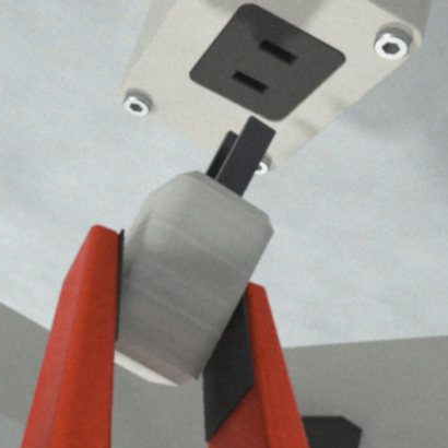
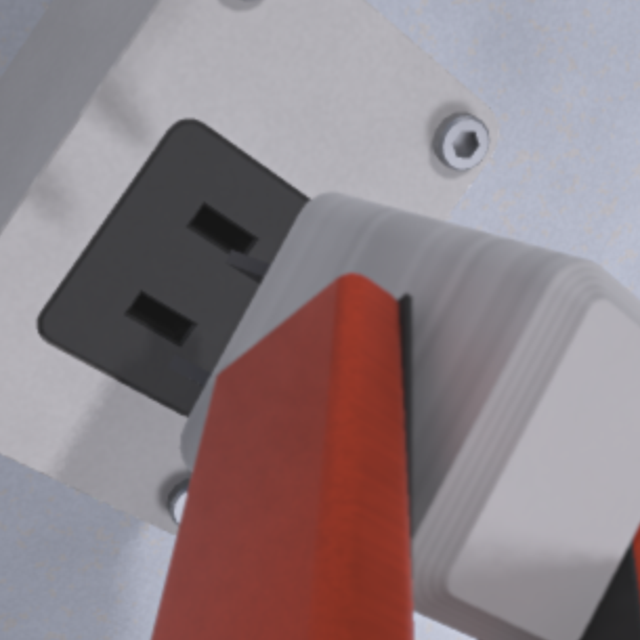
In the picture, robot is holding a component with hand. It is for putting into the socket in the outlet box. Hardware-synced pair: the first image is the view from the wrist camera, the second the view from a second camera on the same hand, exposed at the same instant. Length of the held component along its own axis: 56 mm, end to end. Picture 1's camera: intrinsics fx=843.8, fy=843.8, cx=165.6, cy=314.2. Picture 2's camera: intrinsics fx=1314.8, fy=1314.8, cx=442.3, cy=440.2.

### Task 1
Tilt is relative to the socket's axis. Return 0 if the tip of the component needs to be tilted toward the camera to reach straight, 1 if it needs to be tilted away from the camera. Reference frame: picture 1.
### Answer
1
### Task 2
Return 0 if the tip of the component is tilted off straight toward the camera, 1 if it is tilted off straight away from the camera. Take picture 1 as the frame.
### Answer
0
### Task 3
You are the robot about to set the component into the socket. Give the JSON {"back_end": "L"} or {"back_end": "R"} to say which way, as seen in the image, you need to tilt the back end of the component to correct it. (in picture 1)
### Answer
{"back_end": "R"}
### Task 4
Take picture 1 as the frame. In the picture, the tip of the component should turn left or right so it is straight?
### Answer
left
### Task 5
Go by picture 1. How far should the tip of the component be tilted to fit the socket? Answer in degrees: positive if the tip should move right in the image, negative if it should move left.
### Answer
-11°
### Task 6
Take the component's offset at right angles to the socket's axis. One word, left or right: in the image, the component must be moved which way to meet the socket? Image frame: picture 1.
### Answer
left
